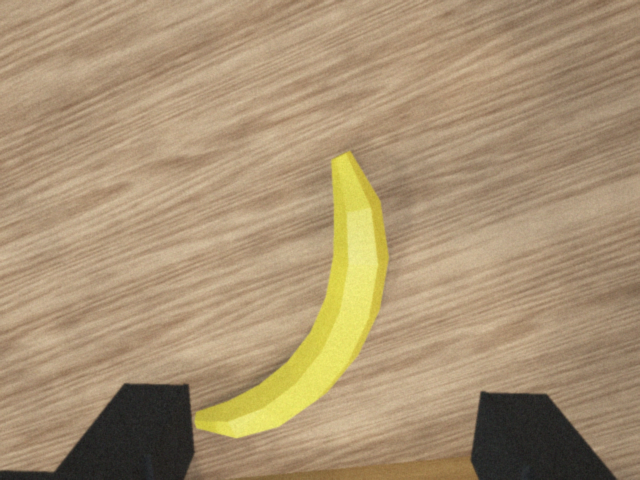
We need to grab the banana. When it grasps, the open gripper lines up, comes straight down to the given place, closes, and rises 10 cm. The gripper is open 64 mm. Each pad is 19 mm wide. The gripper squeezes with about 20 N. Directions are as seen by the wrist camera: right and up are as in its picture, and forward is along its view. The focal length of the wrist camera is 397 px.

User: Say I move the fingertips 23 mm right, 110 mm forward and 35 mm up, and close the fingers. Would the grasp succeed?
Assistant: Yes.
